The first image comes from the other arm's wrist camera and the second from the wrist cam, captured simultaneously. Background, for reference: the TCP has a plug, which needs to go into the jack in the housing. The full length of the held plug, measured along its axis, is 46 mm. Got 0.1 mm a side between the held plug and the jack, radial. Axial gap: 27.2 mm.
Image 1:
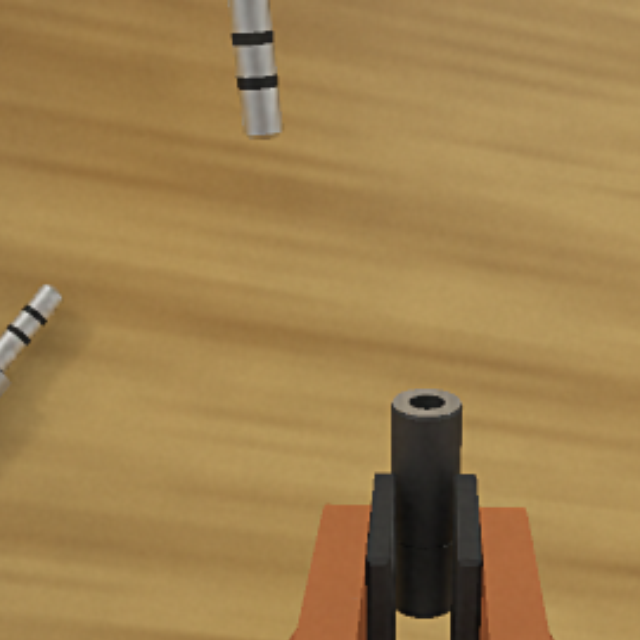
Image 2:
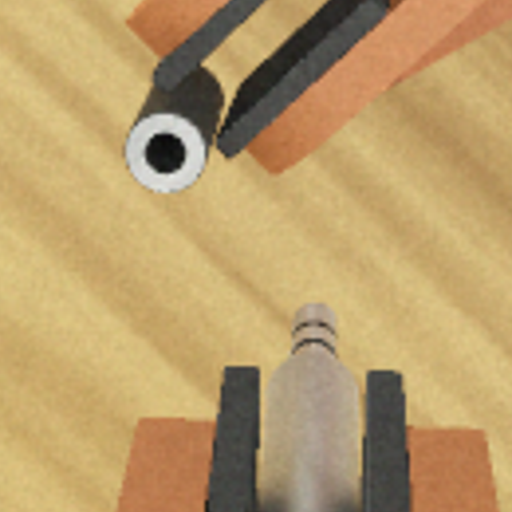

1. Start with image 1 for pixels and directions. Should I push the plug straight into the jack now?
No. Swing the plug's back end 4° right and 3° toward the camera, pivoting on its tip. Shift the plug 14.9 mm right and 4.4 mm away from the camera. Then slide it straight in.
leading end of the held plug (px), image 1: [264, 137]
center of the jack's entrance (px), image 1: [426, 402]
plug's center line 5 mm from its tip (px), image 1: [257, 77]
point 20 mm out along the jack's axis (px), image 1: [429, 205]
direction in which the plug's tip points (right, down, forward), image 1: [0.06, 0.88, 0.46]
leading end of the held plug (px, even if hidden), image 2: [314, 320]
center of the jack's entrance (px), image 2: [165, 153]
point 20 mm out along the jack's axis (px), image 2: [143, 208]
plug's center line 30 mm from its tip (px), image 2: [309, 494]
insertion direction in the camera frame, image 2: [0.05, -0.39, 0.92]
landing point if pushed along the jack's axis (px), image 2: [322, 231]
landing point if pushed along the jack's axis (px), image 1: [277, 421]
